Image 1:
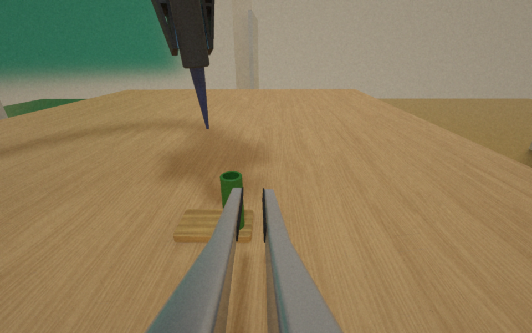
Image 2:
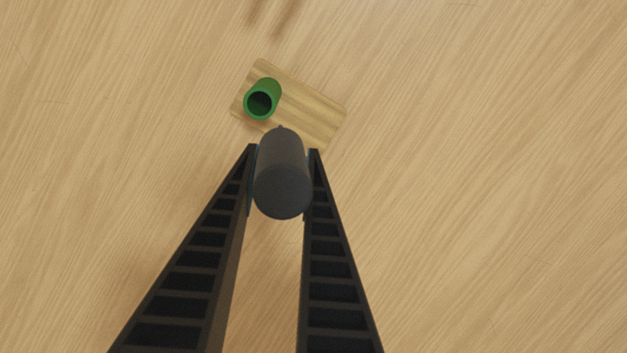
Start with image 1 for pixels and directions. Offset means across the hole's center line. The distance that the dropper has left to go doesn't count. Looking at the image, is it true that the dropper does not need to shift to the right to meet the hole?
No

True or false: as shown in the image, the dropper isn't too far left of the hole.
False

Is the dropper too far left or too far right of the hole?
left

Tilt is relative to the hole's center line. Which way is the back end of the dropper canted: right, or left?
It's canted left.

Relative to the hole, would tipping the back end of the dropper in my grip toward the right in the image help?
Yes
